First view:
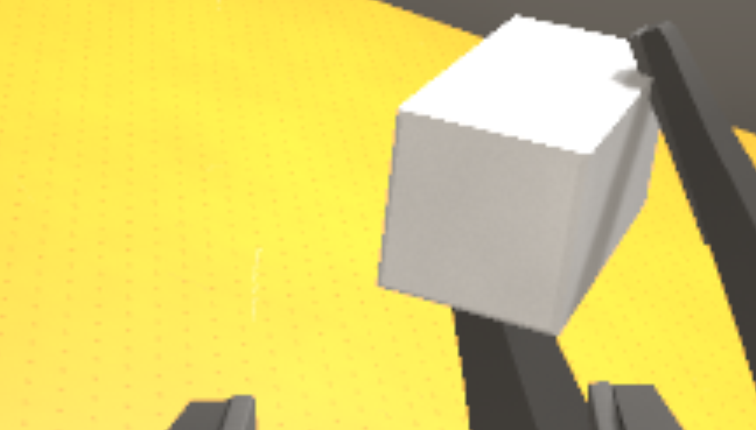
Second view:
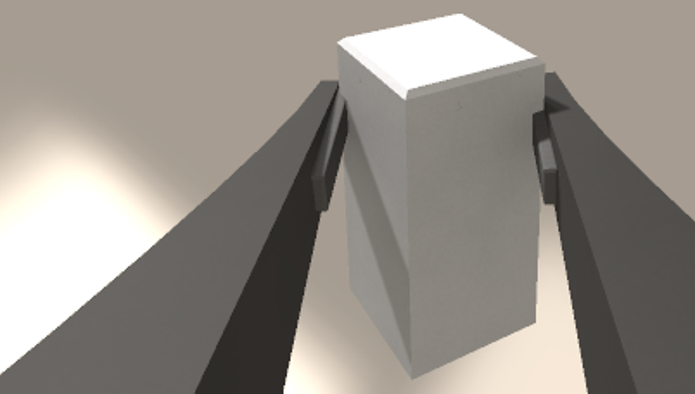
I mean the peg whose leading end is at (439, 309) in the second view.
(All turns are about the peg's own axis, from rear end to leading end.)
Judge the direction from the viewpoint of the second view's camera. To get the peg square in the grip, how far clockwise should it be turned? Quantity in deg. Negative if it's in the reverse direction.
+31.0

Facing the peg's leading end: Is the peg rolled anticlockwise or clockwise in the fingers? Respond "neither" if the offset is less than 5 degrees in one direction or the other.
clockwise

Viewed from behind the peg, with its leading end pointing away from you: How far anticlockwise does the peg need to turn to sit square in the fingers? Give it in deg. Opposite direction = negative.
-31.0

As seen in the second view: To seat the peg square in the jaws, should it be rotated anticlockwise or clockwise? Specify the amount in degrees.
clockwise, 31.0 degrees
